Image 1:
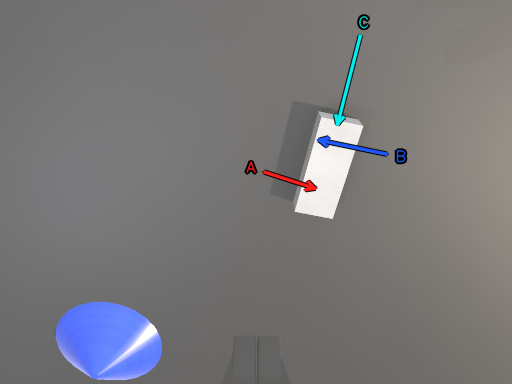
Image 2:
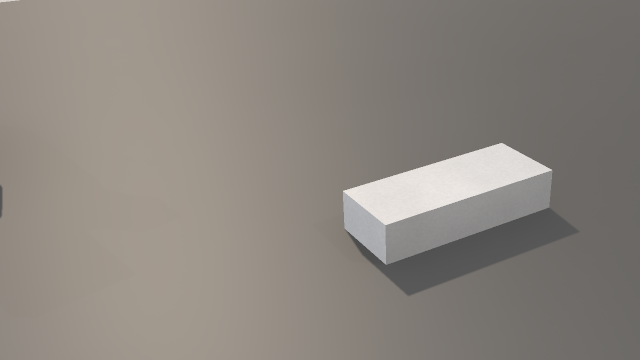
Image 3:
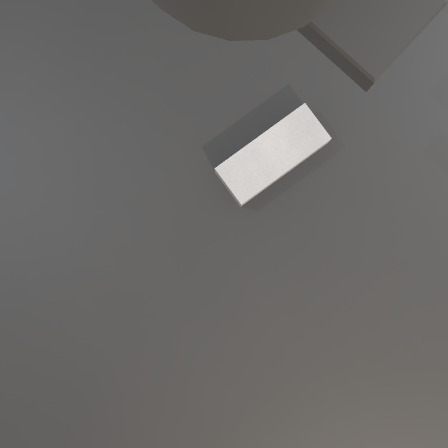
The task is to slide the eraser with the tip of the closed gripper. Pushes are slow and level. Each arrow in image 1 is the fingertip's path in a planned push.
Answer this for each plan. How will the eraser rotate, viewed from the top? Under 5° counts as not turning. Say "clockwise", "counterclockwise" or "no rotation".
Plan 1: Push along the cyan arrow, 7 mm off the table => no rotation
